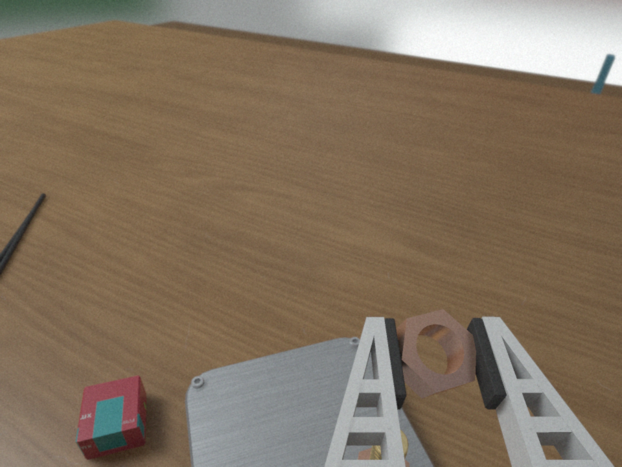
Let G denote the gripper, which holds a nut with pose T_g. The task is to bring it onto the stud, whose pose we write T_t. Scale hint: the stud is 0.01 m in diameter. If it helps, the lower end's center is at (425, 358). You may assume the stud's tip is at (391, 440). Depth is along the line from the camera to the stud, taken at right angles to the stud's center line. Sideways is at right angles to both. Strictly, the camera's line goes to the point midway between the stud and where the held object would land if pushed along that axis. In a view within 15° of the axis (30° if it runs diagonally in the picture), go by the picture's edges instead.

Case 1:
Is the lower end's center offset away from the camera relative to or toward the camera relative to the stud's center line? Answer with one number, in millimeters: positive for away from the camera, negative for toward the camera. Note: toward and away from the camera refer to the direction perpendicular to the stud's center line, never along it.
1.3

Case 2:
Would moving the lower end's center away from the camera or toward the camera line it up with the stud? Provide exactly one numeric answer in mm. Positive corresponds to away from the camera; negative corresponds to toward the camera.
-1.3

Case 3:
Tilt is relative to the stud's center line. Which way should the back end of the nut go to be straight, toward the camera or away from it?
Away from the camera, by 20°.

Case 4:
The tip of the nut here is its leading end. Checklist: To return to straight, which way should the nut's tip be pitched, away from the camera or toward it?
The tip should be pitched 20° toward the camera.

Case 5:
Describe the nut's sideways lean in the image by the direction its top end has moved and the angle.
Right, 16°

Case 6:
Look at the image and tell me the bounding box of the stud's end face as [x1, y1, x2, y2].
[374, 424, 408, 458]

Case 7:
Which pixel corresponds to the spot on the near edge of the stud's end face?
(386, 456)

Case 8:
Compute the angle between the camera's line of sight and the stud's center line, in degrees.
30°

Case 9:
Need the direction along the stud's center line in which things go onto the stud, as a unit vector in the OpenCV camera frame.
[-0.03, 0.81, 0.58]

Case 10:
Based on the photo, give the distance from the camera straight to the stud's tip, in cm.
13.4 cm

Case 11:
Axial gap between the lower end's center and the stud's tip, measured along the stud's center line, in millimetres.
36.7 mm

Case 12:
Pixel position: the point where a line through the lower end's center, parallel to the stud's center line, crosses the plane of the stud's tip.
(400, 440)
